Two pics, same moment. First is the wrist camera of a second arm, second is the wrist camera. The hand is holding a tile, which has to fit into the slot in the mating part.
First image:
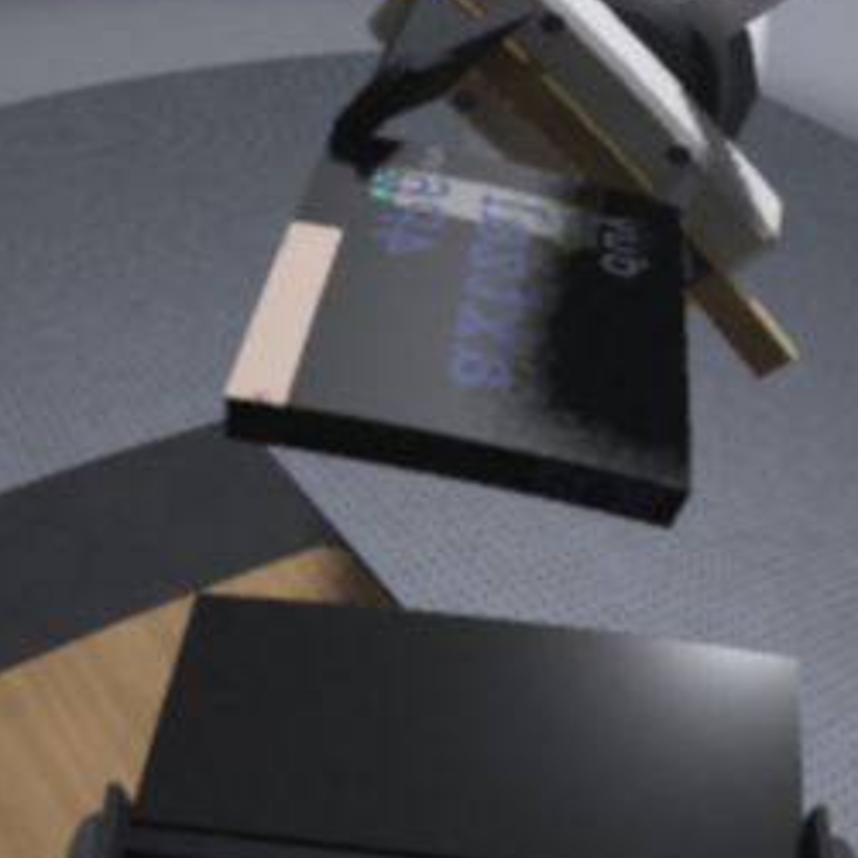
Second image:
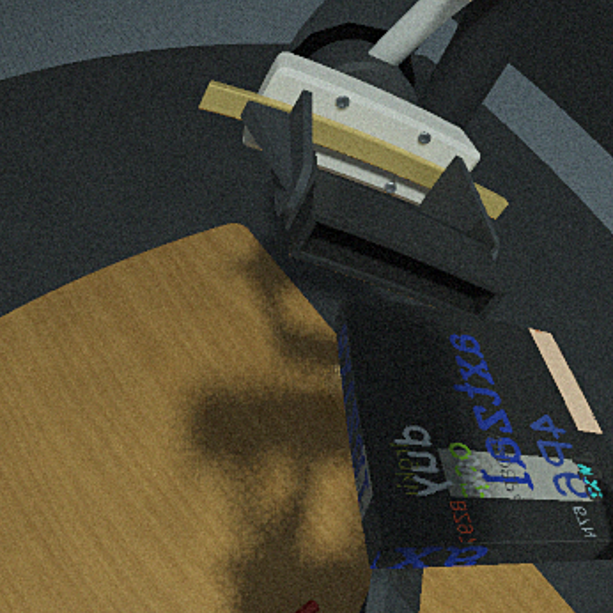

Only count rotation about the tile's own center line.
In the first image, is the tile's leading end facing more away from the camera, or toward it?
toward

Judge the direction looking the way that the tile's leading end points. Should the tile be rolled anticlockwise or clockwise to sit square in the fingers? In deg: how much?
29 degrees anticlockwise

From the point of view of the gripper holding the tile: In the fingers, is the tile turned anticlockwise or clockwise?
clockwise

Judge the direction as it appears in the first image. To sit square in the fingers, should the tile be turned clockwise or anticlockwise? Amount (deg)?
29 degrees clockwise

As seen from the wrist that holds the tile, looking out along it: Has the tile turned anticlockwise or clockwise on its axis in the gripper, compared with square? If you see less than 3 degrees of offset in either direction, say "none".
clockwise
